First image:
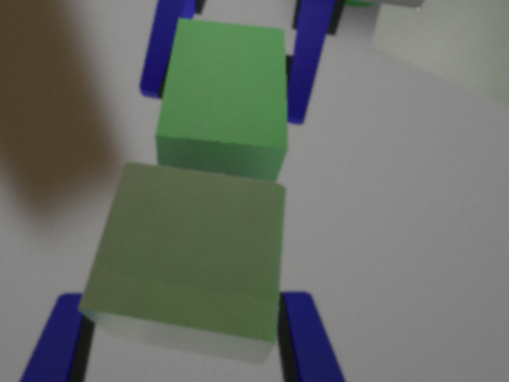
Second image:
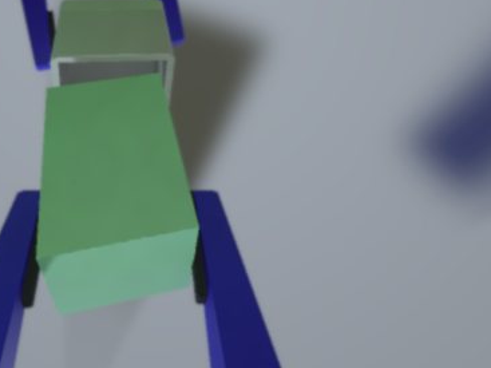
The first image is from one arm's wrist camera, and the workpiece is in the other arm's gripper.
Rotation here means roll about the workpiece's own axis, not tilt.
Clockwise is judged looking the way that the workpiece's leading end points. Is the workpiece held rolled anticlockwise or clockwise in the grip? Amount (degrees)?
anticlockwise, 4°

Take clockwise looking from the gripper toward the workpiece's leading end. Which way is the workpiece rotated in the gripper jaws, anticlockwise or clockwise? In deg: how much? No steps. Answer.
anticlockwise, 4°

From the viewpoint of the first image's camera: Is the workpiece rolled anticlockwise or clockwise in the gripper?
clockwise

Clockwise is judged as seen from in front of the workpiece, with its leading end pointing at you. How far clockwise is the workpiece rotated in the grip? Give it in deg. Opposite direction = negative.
4
